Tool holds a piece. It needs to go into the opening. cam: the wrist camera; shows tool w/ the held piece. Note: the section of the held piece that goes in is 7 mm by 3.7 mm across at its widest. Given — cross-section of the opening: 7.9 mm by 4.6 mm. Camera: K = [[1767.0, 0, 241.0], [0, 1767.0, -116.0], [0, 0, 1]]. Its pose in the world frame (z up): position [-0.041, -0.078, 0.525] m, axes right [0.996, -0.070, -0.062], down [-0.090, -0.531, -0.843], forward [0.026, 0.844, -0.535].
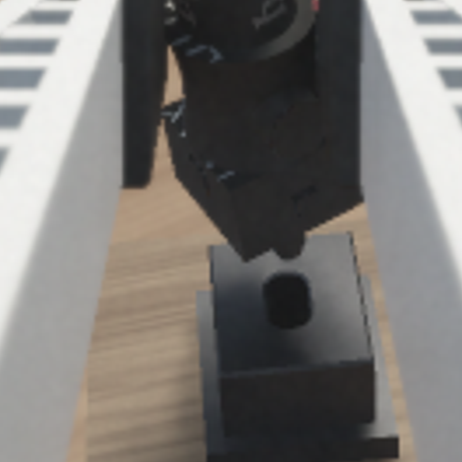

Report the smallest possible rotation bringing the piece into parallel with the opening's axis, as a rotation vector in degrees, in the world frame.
[0, 5, 0]
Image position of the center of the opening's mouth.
[287, 299]
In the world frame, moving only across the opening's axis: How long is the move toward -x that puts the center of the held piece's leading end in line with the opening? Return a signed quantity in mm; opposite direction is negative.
0.0
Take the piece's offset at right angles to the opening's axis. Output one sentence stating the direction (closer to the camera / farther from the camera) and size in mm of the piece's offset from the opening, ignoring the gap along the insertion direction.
The piece is 2.4 mm farther from the camera.
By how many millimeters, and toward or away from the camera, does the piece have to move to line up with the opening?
2.4 mm toward the camera.
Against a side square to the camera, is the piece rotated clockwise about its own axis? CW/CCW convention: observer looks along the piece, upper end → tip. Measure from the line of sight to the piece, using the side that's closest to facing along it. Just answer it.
No
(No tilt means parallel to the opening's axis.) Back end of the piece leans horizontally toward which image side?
Left
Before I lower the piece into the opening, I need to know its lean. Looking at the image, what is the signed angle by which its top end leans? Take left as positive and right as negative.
5°
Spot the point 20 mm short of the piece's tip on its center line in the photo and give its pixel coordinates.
[254, 101]
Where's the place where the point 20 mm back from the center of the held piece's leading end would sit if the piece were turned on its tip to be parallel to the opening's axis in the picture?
[273, 100]
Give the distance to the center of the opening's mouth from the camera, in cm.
19.5 cm
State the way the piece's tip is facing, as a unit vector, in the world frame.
[0.10, 0.00, -1.00]
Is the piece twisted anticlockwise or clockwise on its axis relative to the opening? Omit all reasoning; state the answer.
Anticlockwise
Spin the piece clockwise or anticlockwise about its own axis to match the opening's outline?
Clockwise
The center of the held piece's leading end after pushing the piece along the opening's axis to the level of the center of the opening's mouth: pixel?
[286, 283]
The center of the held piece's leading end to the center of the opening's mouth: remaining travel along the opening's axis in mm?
5.6 mm
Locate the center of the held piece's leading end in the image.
[283, 245]
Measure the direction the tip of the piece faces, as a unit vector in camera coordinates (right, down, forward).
[0.16, 0.83, 0.53]
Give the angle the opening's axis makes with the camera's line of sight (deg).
44°
